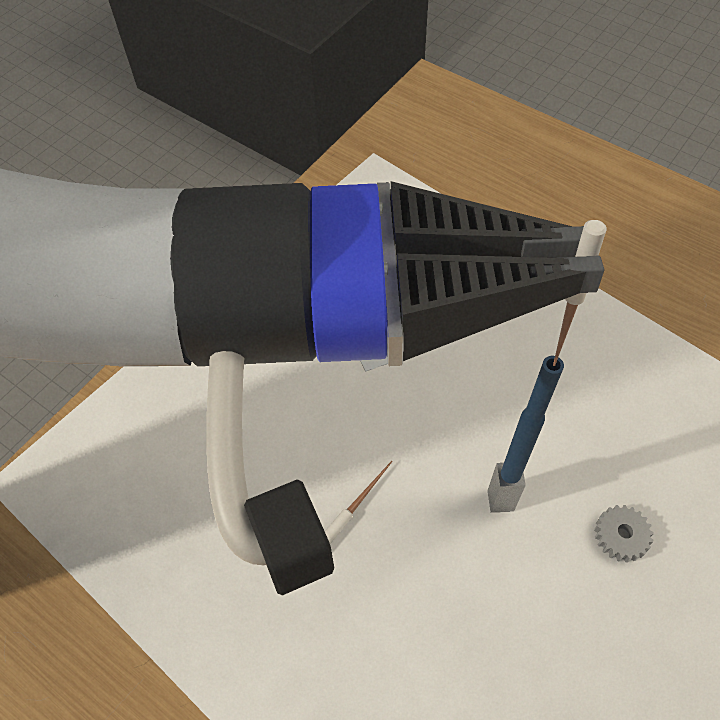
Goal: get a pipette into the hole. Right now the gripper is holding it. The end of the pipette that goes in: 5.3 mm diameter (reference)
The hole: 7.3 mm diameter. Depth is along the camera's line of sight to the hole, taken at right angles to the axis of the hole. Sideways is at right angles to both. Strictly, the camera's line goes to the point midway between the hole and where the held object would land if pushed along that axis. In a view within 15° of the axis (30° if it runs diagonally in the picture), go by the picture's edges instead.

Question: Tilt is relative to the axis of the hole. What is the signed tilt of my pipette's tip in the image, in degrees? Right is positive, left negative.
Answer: 3°
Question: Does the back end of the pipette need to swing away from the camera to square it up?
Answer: No
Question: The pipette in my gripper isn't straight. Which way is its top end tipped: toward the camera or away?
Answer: Away from the camera.
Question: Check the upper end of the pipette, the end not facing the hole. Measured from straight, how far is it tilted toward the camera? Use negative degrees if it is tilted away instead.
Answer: -4°
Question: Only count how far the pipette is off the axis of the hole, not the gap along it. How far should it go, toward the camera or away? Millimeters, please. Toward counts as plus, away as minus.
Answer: -4.5 mm
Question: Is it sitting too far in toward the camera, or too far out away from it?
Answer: Too far in toward the camera
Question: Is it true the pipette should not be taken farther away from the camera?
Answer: No
